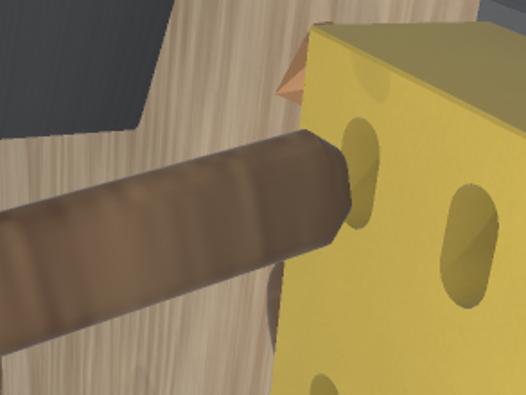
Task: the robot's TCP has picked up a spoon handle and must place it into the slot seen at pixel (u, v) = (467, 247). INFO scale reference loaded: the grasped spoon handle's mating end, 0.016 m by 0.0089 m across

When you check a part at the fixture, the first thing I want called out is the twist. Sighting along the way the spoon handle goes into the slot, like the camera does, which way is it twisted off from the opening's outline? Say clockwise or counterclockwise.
counterclockwise

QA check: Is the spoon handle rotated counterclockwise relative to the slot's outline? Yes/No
Yes

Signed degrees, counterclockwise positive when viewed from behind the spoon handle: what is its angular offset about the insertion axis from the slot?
+11

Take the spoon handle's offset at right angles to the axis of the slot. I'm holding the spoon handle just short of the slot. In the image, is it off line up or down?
up

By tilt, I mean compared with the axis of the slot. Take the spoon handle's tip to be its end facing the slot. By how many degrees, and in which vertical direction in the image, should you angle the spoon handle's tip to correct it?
9° down

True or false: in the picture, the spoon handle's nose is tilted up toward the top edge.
True

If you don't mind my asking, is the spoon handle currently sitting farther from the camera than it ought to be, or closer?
farther

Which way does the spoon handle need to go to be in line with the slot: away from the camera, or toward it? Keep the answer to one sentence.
It needs to go toward the camera.
